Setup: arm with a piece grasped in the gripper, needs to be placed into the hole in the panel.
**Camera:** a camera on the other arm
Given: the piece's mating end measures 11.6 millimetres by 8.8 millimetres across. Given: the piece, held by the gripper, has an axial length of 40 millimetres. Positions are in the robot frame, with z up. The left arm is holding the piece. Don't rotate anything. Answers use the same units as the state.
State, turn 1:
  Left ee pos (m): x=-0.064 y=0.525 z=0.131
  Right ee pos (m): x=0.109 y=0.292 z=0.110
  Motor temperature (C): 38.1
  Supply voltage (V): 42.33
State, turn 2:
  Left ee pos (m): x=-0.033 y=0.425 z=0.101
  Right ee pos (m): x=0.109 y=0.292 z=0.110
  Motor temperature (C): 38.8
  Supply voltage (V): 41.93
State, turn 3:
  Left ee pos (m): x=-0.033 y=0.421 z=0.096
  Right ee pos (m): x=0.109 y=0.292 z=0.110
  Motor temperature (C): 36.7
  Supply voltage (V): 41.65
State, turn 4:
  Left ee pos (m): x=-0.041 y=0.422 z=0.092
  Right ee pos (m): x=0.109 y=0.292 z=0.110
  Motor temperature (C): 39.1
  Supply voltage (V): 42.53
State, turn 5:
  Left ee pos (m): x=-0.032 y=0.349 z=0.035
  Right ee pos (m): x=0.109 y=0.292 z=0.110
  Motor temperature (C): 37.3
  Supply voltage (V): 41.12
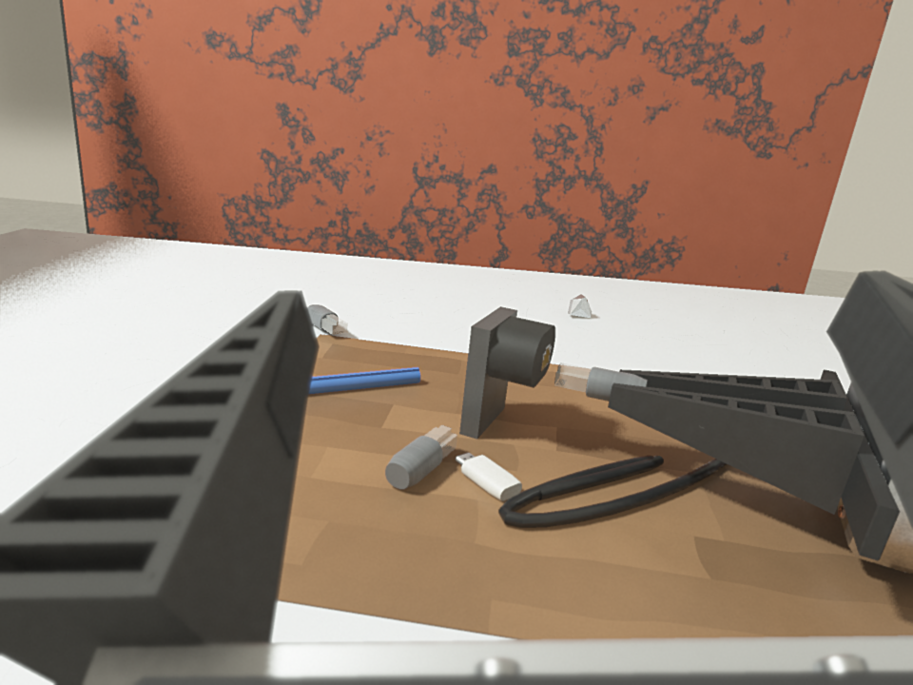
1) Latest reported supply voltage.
41.12 V
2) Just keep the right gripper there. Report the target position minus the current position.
x=0.000 y=0.000 z=0.000
